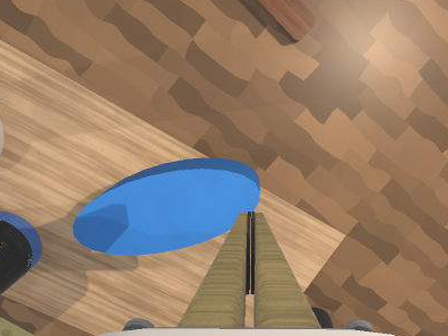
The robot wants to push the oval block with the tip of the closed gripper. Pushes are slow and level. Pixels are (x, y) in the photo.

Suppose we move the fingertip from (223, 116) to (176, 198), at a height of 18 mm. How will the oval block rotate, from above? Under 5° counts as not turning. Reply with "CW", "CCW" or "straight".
CW
